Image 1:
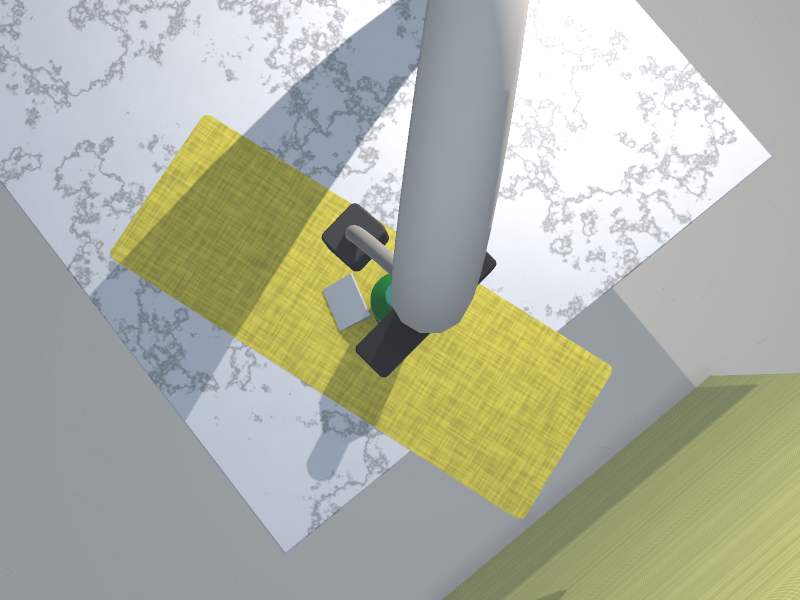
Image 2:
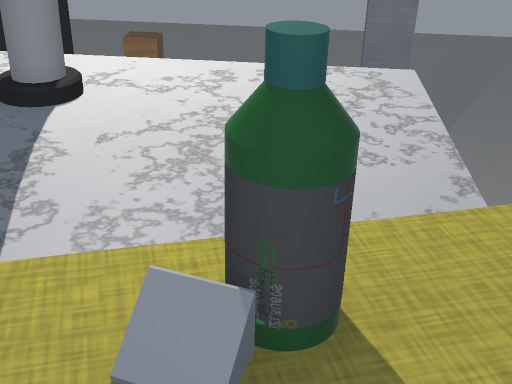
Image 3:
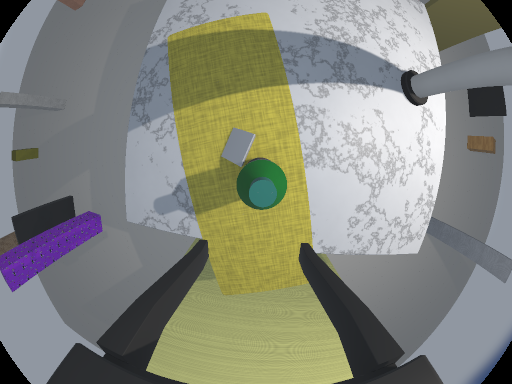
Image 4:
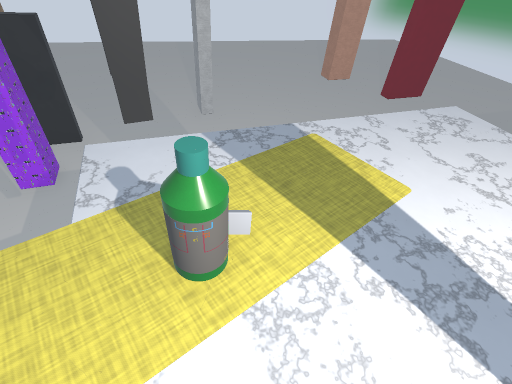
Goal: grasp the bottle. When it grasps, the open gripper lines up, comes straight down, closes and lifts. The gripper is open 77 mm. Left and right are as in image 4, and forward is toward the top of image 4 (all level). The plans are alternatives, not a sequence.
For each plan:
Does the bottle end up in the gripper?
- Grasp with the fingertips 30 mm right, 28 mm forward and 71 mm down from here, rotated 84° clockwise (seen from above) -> No
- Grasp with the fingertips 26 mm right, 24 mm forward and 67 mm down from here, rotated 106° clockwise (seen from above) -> No
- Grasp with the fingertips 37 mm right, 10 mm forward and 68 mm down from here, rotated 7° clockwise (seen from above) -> Yes
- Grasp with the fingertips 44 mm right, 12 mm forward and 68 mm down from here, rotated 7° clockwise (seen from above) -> Yes
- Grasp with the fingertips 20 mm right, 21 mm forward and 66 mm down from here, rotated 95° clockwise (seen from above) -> No
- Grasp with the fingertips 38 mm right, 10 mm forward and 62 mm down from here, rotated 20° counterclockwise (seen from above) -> Yes
